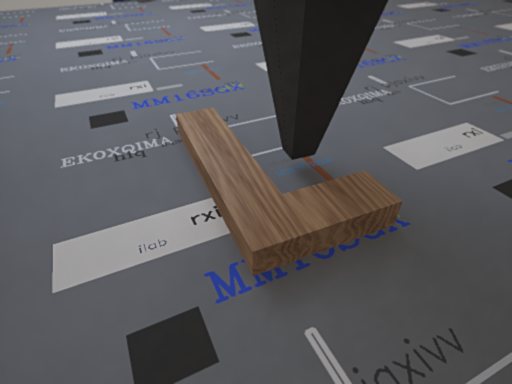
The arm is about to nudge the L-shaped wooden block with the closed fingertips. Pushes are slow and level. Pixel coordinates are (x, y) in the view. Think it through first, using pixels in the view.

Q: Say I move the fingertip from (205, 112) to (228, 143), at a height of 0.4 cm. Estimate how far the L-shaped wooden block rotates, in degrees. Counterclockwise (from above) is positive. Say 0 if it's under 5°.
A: Center of mass: (253, 179)
Looking along the push, its line passes 0.2 cm left of the center of mass.
That leaves almost no lever to turn it.
Answer: 0
